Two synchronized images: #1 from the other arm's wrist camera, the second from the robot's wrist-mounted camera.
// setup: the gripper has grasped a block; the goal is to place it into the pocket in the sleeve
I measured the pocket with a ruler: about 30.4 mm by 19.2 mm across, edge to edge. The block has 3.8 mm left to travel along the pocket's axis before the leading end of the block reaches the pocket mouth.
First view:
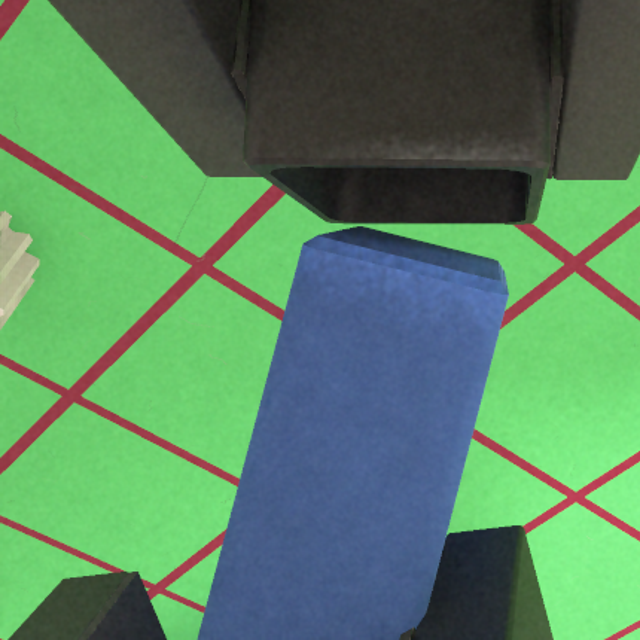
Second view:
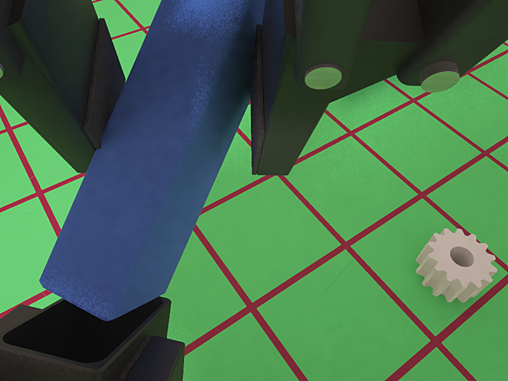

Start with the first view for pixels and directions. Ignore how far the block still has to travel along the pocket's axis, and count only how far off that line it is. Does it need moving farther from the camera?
No.
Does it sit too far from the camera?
Yes.
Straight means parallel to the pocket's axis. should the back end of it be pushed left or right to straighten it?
right
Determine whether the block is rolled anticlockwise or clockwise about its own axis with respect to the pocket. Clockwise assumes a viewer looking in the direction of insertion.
Clockwise
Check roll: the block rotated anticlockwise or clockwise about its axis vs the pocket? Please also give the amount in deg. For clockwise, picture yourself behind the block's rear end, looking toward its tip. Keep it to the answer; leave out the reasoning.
2° clockwise
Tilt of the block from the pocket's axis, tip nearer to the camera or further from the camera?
Nearer
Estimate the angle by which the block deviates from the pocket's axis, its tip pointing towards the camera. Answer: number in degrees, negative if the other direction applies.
10
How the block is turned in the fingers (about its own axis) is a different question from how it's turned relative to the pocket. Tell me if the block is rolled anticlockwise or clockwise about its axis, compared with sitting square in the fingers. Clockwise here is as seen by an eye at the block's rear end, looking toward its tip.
Clockwise
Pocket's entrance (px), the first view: [417, 200]
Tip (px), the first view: [421, 249]
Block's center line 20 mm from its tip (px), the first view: [364, 464]
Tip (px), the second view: [108, 290]
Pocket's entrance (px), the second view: [94, 316]
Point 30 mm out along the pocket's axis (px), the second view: [109, 170]
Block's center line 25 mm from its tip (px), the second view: [155, 183]
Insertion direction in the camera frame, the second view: [-0.15, 0.98, 0.13]
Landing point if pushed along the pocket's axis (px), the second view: [106, 307]
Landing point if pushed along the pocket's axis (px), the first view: [421, 208]
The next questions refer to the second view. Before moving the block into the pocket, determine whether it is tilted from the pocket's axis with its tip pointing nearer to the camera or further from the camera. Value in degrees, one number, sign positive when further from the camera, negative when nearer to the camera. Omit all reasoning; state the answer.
-1
